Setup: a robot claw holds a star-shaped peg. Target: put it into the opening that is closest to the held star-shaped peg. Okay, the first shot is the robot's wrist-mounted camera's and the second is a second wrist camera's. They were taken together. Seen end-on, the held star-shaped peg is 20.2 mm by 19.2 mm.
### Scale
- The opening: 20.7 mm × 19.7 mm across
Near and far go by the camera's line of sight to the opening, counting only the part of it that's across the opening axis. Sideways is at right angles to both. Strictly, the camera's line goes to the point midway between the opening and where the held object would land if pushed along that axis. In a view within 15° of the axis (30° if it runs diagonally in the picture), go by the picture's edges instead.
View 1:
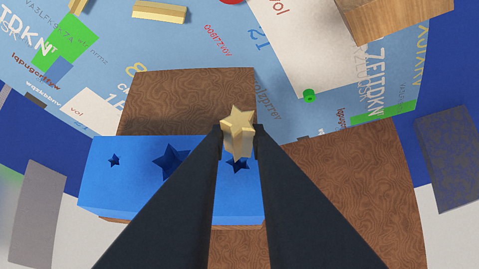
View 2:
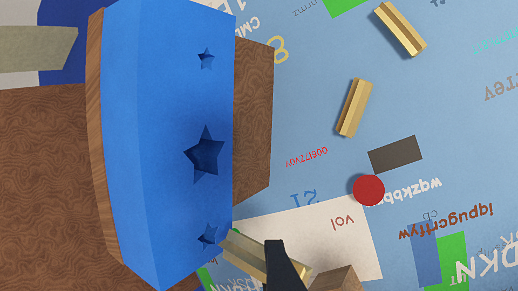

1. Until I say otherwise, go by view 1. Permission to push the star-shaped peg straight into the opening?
Not yet. Tilt the star-shaped peg's tail end 10.1 deg away from the camera, pivoting on its leading end. Move the star-shaped peg 3.3 mm toward the camera. Then push it straight in.
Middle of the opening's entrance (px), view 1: (238, 161)
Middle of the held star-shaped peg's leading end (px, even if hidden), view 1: (238, 150)
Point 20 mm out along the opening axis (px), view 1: (238, 150)
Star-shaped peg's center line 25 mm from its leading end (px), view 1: (239, 139)
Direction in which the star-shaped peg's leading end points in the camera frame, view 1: [0.01, 0.35, 0.94]
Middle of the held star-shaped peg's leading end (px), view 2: (228, 242)
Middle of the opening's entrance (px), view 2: (208, 236)
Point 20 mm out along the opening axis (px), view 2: (233, 247)
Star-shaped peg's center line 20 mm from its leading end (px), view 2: (251, 255)
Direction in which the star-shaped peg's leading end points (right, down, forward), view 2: [-0.74, -0.17, 0.66]
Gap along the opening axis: 13.6 mm
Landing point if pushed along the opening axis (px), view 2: (212, 235)
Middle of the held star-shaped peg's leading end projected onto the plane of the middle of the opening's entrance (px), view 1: (239, 157)
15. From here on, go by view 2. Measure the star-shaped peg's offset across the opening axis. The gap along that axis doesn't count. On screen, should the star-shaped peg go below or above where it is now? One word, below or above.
below
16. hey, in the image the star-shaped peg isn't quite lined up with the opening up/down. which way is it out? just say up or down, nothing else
up
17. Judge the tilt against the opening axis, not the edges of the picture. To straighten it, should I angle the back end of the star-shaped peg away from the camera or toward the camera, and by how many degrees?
Away from the camera, 7.6 degrees
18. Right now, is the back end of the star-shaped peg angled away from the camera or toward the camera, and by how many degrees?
Toward the camera, 7.6 degrees
